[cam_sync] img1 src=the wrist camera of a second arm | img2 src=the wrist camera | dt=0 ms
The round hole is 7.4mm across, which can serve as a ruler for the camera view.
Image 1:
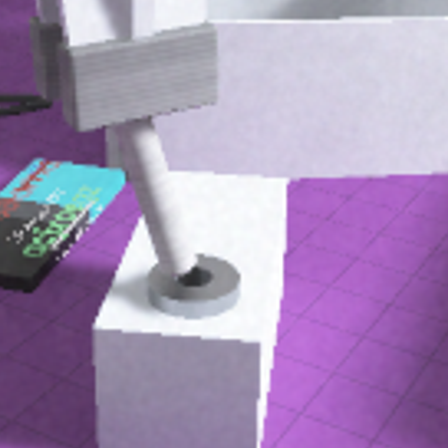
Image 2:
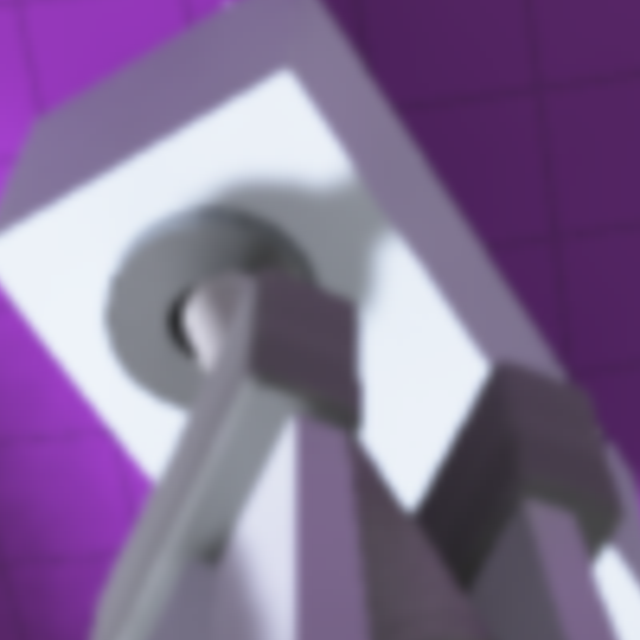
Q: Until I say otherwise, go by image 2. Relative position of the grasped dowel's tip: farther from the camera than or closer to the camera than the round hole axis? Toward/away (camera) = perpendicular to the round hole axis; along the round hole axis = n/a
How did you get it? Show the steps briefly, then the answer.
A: Image 2: leading end at [227, 311], round hole at [211, 323]
Image 1: leading end at [179, 269], round hole at [193, 276]
Let g be the gap along the axis, d the offset away from image 2's camera, and s the offset to the right in image 2
s ≈ 1.2 mm
In image 2 it looks -1.2 mm out along the axis: 0.48 g + 0.88 d - 0.01 s = -1.2
In image 1 it looks 1.4 mm out along the axis: 0.86 g + 0.34 d + 0.38 s = 1.4
Solving: g = 2.1 mm, d = -2.5 mm
Answer: closer

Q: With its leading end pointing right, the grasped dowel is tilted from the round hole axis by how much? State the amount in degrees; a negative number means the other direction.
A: -12

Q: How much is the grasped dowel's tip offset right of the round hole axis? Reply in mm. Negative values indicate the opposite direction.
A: 1.2

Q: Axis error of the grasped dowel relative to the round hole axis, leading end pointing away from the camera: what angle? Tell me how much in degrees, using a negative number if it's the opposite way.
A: 11
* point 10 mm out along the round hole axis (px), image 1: [194, 231]
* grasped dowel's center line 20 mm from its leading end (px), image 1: [149, 176]
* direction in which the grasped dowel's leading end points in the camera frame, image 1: [0.25, 0.89, 0.38]
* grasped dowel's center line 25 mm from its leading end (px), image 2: [291, 427]
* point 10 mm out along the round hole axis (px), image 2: [202, 384]
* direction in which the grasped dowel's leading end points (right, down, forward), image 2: [-0.22, -0.11, 0.97]
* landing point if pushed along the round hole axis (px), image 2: [229, 298]
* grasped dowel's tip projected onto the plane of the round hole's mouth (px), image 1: [179, 279]

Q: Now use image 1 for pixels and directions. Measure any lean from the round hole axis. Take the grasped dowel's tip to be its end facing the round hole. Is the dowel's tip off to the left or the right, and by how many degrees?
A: The right, 16°

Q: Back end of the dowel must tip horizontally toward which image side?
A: Right
